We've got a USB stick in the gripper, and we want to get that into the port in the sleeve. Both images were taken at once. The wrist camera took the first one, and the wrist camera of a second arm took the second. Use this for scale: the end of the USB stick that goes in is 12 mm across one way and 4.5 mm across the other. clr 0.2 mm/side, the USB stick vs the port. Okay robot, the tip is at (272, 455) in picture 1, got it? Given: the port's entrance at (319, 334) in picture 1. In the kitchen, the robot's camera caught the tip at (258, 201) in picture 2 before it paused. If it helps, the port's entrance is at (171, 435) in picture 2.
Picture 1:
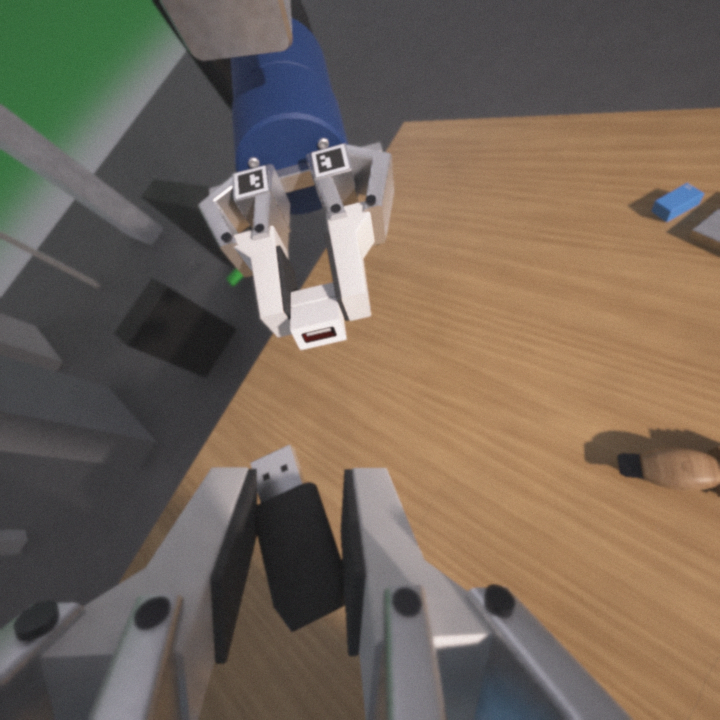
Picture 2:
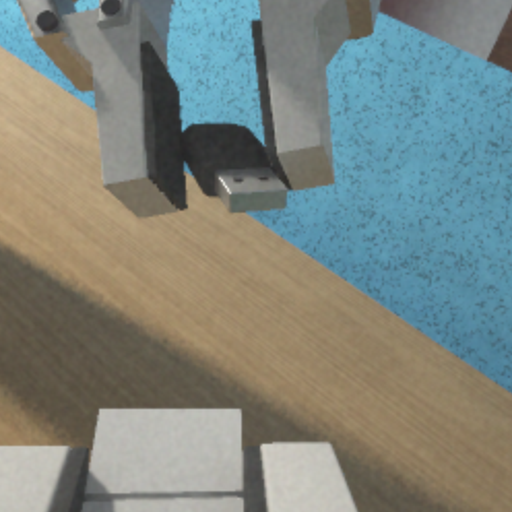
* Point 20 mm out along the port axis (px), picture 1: (321, 374)
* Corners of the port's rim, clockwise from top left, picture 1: (302, 334), (332, 327), (336, 335), (306, 342)
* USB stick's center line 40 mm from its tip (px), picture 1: (318, 616)
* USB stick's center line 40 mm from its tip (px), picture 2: (210, 135)
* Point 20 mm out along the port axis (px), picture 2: (178, 336)
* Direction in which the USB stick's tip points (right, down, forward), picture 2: [0.35, 0.43, -0.83]
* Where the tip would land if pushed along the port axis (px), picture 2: (273, 403)
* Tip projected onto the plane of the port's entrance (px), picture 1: (278, 330)
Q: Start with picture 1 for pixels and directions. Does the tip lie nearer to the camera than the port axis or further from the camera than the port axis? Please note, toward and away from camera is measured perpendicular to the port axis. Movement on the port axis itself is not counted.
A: Nearer
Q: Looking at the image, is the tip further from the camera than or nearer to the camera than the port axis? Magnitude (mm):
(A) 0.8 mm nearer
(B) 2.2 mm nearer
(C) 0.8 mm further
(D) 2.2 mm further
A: B
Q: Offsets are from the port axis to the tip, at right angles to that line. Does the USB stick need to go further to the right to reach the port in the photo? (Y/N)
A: Y
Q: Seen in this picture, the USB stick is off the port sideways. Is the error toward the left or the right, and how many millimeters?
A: Toward the left, 15.6 mm
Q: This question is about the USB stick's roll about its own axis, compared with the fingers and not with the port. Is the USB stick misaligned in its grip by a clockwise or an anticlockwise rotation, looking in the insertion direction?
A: Anticlockwise
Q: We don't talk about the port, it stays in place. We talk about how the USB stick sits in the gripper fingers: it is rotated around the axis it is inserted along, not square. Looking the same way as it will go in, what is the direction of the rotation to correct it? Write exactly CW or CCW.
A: CW
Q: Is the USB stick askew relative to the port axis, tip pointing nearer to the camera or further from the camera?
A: Nearer
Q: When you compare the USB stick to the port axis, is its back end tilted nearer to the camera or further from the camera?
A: Further
